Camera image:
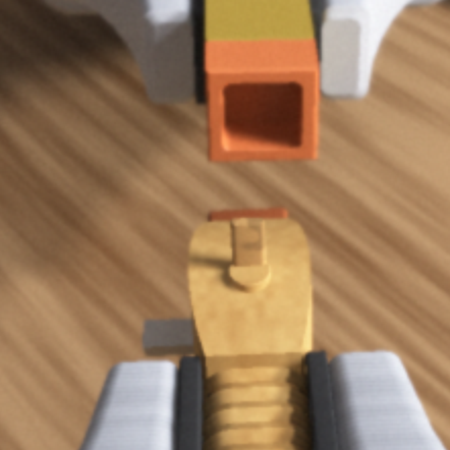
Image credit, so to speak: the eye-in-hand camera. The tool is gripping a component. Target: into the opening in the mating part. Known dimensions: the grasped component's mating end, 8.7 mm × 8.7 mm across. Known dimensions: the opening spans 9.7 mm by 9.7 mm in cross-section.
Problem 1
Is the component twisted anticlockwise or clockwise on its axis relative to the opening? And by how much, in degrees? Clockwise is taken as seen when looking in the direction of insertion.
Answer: anticlockwise, 1°
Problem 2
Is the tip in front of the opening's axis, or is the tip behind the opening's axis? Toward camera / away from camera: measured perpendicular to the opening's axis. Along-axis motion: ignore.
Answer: behind
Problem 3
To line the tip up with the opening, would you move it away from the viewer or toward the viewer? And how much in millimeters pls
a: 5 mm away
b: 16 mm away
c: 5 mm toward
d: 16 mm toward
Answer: c
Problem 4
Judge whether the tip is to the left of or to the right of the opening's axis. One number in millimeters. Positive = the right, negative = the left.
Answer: -2
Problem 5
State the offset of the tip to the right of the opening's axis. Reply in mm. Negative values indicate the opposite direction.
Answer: -2
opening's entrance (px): (262, 117)
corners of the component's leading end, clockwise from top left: (209, 210), (284, 207), (285, 265), (213, 268)
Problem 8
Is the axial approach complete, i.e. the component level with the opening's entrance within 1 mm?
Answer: no
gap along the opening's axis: 16 mm
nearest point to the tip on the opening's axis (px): (268, 200)
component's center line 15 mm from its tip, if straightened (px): (252, 338)
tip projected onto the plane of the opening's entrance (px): (244, 152)
